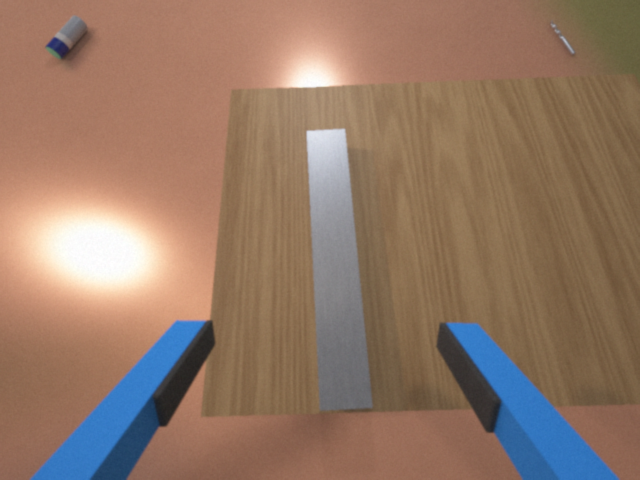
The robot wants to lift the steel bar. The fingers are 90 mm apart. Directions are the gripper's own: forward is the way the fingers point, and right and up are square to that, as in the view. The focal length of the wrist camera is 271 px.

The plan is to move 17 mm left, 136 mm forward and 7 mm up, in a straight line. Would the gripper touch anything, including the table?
Yes
